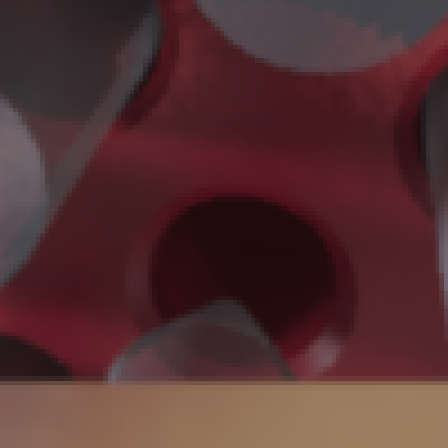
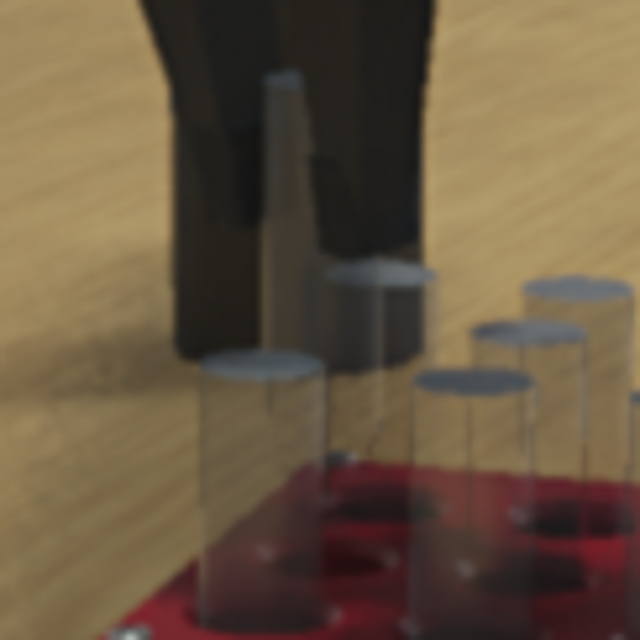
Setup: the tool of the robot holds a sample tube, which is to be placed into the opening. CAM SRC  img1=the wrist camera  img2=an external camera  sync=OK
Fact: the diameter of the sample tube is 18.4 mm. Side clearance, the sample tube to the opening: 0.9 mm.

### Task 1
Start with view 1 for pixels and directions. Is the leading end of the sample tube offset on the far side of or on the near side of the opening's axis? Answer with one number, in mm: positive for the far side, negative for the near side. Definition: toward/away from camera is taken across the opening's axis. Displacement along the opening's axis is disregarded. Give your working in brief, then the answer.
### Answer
View 1: tip at [226, 321], opening at [240, 292]
View 2: tip at [325, 523], opening at [323, 556]
Let g be the gap along the axis, d the offset away from view 1's camera, and s the offset to the right in view 1
s ≈ -0.7 mm
In view 1 it looks 3.0 mm out along the axis: 0.48 g + 0.88 d + 0.01 s = 3.0
In view 2 it looks 5.1 mm out along the axis: 0.96 g + 0.24 d - 0.13 s = 5.1
Solving: g = 5.1 mm, d = 0.7 mm
=> 0.7
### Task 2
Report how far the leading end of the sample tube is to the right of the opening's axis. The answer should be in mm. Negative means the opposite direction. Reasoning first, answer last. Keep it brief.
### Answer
Tip at [226, 321], opening at [240, 292]
Gap along the axis ≈ 5.1 mm
Pushed straight in, it lands at [232, 296]
Its miss has a component of 6.6 px left
Scale that way ≈ 9.67 px/mm
Offset = 6.6 / 9.67 = 0.7 mm
=> -0.7
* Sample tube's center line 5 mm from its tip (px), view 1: [220, 347]
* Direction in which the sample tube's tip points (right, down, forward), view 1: [0.16, -0.24, 0.96]
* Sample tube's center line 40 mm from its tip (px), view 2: [324, 271]
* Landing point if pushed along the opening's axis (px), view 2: [325, 555]
